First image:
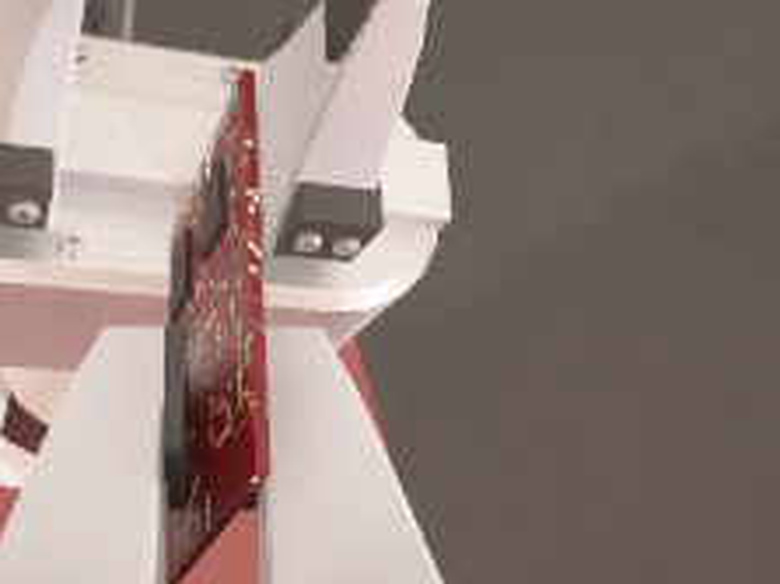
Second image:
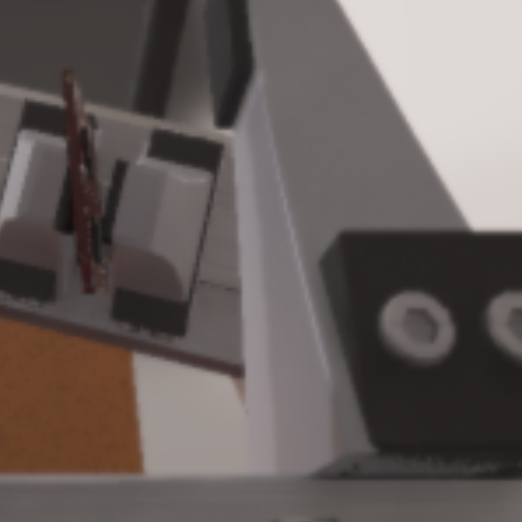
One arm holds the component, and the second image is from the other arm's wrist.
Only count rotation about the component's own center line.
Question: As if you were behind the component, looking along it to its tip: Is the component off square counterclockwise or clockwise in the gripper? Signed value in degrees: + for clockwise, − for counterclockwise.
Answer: 19

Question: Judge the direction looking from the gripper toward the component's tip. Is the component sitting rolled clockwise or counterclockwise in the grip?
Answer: Clockwise
